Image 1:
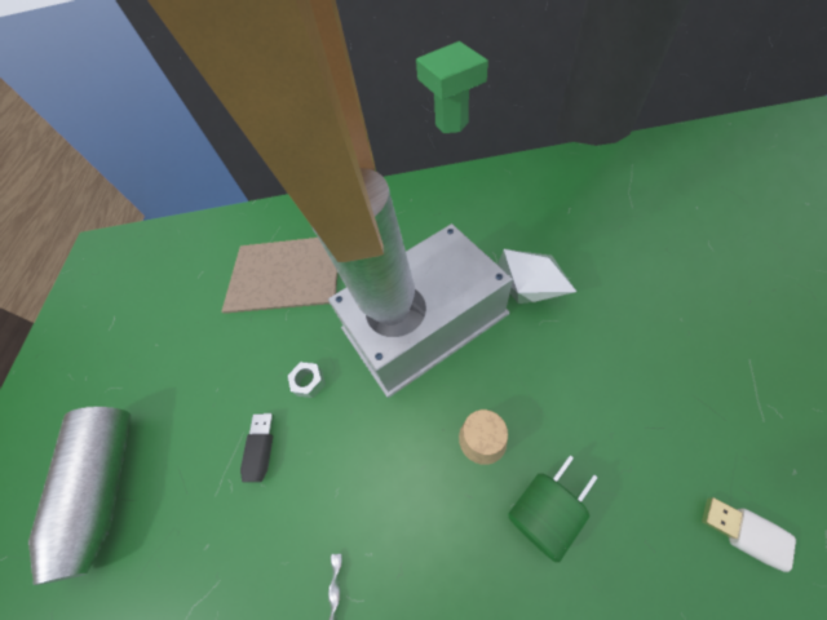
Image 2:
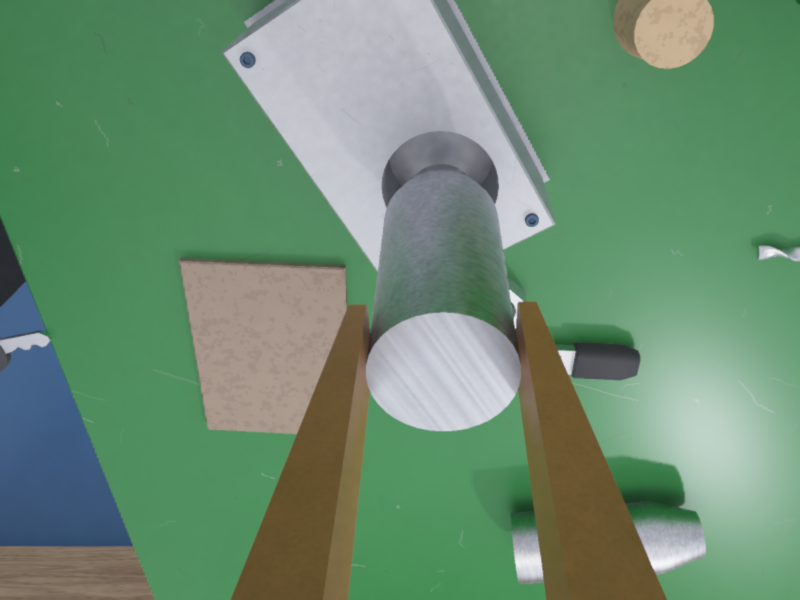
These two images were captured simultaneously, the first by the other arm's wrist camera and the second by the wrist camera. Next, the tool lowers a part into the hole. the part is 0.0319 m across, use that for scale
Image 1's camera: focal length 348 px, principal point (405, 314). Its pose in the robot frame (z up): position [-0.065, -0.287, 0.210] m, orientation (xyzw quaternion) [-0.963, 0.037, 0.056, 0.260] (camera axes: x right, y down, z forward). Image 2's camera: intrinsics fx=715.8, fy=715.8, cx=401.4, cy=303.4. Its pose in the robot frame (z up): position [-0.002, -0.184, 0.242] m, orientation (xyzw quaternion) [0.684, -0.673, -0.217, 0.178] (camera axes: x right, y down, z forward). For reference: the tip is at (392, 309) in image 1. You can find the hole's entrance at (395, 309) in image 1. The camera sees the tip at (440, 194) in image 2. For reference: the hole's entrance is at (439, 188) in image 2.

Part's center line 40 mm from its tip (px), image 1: (375, 268)
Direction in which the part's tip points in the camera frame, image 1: [0.17, 0.48, 0.86]
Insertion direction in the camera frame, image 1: [0.13, 0.50, 0.86]
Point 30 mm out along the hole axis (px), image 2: (438, 233)
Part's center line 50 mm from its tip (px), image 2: (441, 286)
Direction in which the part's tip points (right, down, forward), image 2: [0.04, -0.57, 0.82]
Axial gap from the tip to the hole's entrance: 0.6 mm
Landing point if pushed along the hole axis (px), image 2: (440, 193)
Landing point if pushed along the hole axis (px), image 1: (392, 310)
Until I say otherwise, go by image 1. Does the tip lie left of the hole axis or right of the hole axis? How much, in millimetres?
Left, 1.8 mm
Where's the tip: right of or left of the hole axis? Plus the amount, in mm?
Left, 1.8 mm
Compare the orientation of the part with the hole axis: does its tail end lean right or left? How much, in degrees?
Left, 3°
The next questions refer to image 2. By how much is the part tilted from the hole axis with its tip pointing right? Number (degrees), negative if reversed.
-1
